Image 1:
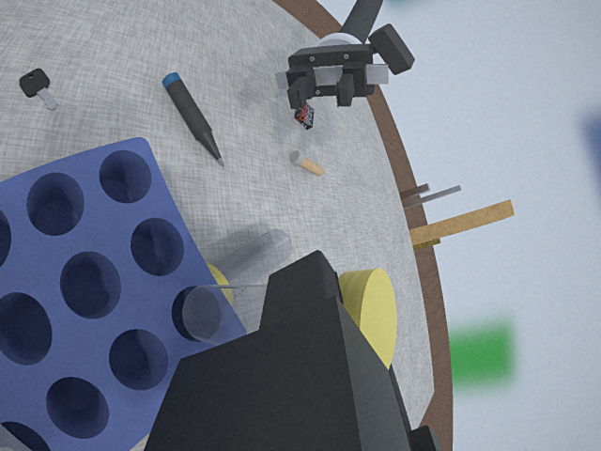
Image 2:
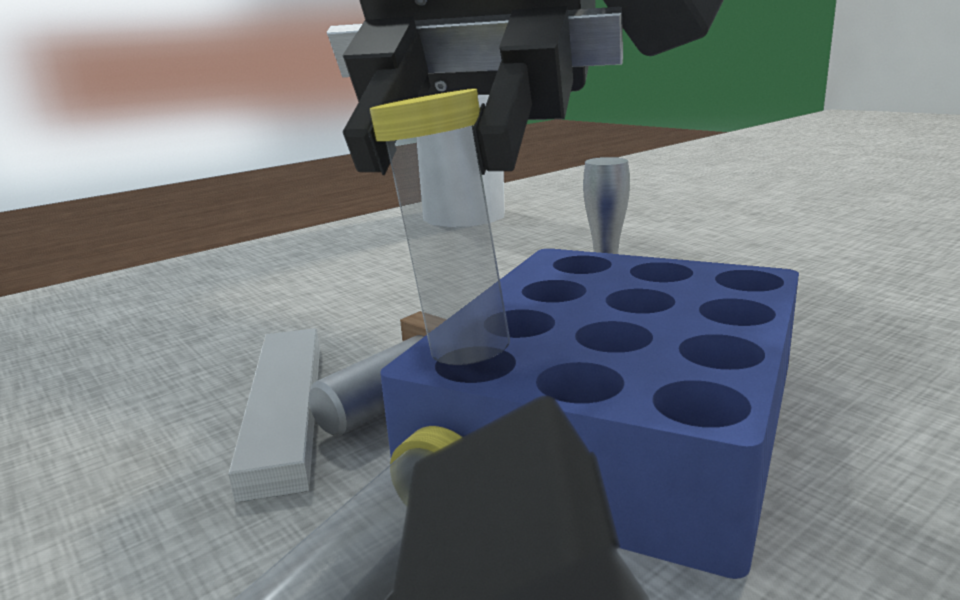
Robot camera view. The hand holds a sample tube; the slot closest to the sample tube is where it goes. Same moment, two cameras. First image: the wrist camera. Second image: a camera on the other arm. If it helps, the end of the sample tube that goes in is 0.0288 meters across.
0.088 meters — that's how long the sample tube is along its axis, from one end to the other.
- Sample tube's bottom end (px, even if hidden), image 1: (206, 313)
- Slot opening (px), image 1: (197, 313)
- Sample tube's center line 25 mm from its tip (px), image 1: (238, 317)
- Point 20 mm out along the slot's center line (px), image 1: (217, 314)
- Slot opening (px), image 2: (475, 363)
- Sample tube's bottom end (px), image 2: (471, 348)
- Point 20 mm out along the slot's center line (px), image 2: (472, 312)
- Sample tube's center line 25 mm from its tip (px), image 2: (458, 283)
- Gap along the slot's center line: 6.6 mm
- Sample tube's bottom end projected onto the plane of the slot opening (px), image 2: (472, 365)
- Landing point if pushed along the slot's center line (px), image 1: (200, 313)
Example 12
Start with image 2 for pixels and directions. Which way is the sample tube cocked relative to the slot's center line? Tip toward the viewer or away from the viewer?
Toward
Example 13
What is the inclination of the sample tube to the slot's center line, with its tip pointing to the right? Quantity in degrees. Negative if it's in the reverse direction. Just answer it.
+6
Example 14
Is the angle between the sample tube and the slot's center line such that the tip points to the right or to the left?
Right
